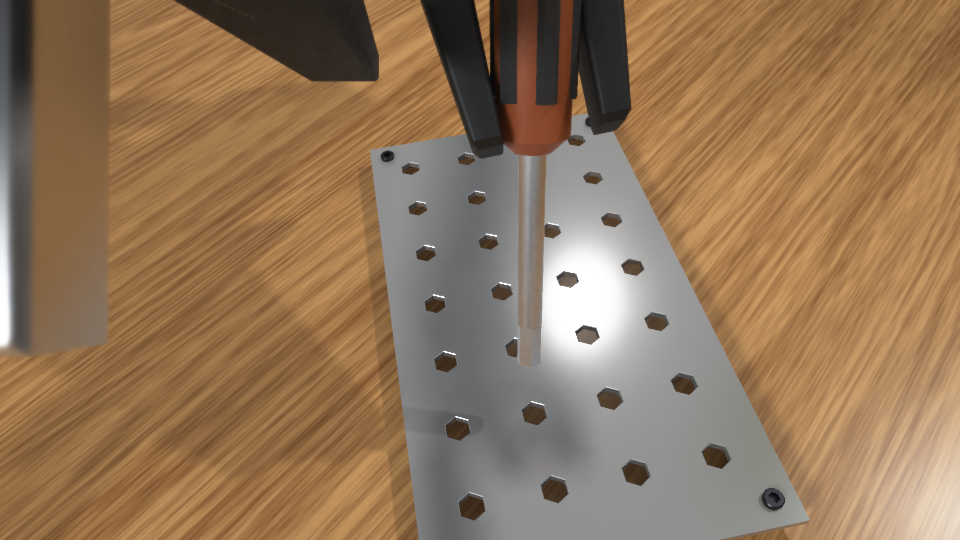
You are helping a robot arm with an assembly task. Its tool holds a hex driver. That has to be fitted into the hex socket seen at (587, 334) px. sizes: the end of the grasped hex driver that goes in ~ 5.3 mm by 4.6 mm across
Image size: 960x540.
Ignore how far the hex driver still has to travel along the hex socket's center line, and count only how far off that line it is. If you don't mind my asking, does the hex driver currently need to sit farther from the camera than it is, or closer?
farther
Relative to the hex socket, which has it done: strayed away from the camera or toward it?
toward
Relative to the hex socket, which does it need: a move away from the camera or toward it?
away
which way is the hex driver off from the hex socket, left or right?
left
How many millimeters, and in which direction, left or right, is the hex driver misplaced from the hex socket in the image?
13.4 mm, left
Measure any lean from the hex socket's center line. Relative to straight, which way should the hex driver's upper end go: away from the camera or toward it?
Its upper end should go toward the camera.
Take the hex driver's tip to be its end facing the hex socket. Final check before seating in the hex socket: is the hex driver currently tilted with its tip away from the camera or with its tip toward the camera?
It is tilted with its tip 24° toward the camera.
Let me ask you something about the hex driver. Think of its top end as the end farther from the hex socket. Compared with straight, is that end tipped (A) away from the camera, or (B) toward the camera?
A
